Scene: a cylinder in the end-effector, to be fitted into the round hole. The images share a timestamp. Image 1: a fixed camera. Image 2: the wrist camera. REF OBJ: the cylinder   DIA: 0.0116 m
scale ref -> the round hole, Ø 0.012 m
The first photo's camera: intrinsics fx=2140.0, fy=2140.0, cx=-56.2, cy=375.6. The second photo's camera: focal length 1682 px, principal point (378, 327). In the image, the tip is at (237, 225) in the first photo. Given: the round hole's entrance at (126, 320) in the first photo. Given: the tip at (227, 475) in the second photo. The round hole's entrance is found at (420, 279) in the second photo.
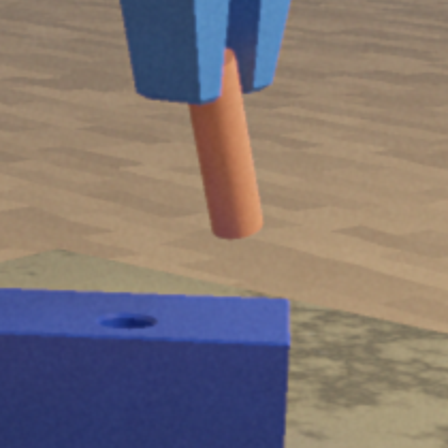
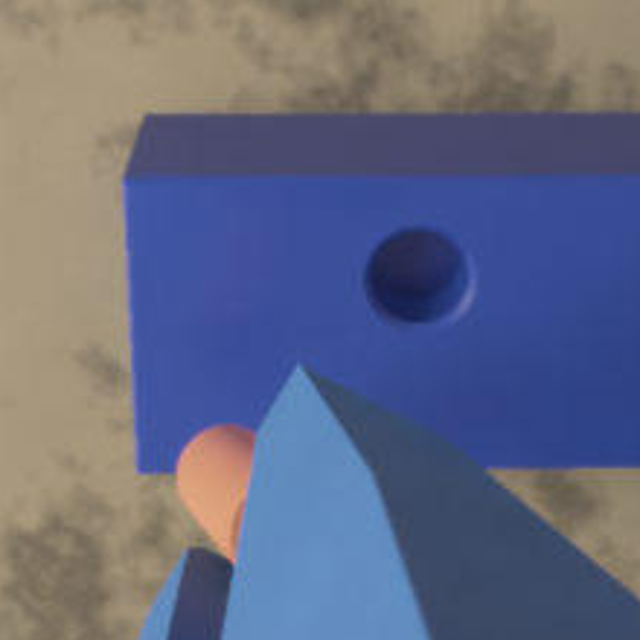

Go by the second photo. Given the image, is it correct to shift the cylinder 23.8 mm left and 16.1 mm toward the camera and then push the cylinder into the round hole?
No. That move goes the wrong way. Tilt the cylinder's rear end 11° left and 18° away from the camera, pivoting on its tip. Move the cylinder 23.8 mm right and 16.1 mm toward the camera. Then push it straight in.
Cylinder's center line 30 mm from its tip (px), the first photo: (215, 107)
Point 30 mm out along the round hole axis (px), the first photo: (130, 186)
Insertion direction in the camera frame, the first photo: [0.00, 0.96, 0.28]
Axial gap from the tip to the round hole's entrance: 18.4 mm
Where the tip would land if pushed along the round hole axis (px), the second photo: (233, 410)
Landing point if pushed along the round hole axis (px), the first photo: (233, 305)
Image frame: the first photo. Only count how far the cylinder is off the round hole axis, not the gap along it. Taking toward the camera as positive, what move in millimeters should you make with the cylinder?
16.2 mm
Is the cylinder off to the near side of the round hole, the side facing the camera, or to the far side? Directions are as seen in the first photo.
far
